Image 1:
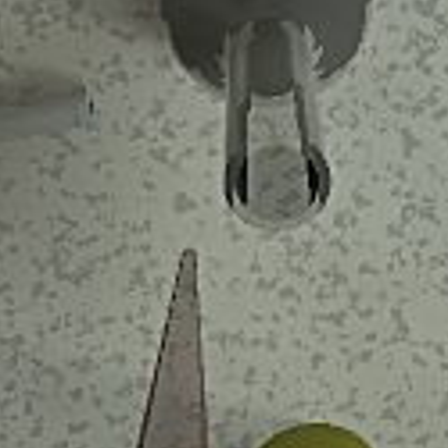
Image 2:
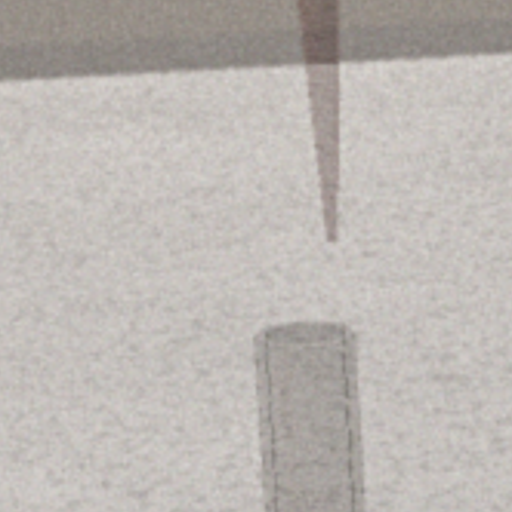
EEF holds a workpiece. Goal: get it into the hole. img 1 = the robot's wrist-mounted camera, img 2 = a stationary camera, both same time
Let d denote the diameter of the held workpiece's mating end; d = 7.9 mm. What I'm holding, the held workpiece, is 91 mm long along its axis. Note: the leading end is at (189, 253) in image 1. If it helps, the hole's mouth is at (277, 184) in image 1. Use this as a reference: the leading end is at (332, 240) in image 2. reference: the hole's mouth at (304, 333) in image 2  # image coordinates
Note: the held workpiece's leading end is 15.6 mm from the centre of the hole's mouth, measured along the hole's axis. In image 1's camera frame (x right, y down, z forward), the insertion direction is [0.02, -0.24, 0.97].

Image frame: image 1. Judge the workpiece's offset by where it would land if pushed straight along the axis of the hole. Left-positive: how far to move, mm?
-10.8 mm

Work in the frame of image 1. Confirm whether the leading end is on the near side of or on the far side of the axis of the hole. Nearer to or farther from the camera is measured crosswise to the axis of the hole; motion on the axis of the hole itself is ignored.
Far side

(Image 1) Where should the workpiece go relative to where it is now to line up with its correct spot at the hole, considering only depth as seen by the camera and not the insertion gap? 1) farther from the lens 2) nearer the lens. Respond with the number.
2

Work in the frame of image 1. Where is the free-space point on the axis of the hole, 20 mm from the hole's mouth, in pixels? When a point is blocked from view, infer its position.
(281, 249)

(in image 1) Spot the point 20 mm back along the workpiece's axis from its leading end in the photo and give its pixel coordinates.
(182, 332)

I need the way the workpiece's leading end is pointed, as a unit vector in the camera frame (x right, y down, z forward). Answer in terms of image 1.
[0.02, -0.24, 0.97]

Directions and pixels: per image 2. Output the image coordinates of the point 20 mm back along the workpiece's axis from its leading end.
(323, 93)

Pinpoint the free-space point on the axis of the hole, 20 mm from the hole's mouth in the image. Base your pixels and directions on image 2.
(295, 192)

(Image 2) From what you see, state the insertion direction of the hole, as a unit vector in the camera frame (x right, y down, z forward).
[0.07, 0.98, 0.20]

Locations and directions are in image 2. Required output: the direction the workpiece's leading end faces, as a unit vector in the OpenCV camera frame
[0.07, 0.98, 0.20]

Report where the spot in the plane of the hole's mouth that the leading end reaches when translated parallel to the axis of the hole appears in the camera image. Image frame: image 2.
(339, 352)

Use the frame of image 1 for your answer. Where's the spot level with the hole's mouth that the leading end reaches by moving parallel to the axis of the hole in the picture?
(193, 203)
